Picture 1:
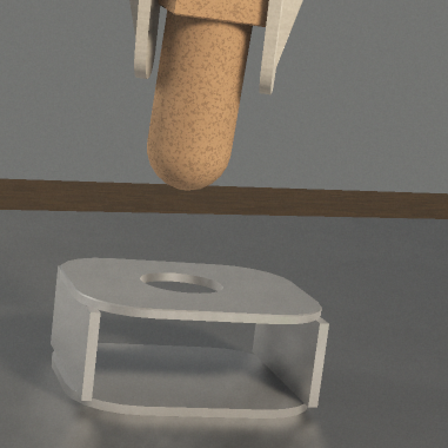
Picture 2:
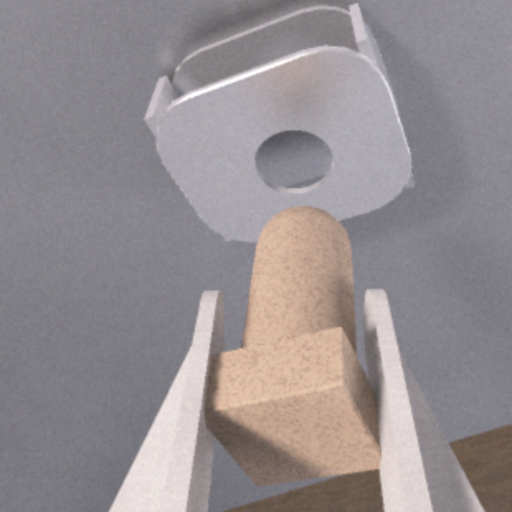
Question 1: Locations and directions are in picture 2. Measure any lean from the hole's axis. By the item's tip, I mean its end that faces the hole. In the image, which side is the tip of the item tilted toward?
Right
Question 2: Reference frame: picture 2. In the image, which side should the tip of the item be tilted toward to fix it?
Left
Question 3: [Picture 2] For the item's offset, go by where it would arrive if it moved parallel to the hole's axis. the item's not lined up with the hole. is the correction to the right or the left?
to the left
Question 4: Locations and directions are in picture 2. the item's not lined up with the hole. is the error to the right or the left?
to the right
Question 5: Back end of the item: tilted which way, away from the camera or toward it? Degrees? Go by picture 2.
Toward the camera, 4°
